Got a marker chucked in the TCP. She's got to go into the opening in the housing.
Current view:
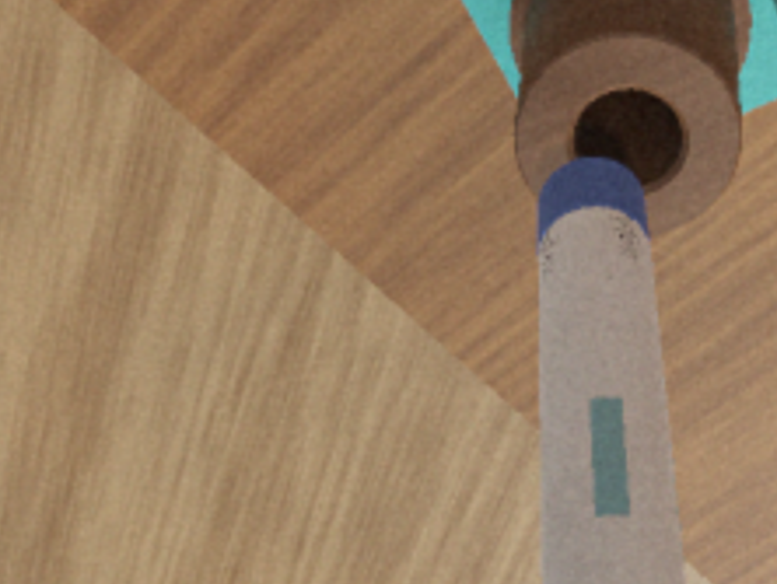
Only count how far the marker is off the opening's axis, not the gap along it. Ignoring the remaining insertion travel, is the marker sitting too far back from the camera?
Yes.
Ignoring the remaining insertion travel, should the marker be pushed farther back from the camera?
No.
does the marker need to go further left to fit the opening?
no
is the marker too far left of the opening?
yes
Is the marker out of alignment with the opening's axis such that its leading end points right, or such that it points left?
Left
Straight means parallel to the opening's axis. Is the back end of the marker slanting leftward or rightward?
It slants rightward.
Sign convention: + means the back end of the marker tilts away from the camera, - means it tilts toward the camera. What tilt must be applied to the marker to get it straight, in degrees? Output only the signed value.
+4
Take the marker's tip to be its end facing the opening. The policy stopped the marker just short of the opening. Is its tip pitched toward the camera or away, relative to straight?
Its tip is pitched away from the camera.
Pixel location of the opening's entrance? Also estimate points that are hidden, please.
(627, 142)
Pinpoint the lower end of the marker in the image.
(591, 203)
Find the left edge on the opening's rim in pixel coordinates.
(572, 141)
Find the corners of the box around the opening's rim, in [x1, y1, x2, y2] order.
[572, 91, 682, 191]
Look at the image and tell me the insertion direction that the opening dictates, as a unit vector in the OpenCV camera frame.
[0.05, -0.72, 0.70]
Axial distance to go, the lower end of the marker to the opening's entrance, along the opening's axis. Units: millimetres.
8 mm
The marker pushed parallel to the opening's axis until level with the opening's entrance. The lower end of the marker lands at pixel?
(592, 164)
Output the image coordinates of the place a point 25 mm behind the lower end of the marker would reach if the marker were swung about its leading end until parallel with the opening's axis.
(585, 336)
